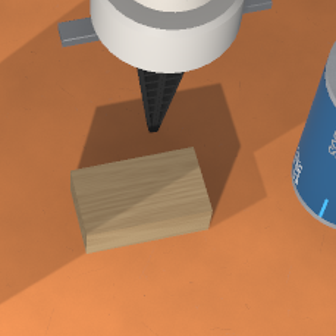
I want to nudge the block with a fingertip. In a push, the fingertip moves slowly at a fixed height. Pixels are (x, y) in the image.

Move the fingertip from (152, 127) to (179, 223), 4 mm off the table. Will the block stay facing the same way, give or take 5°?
No
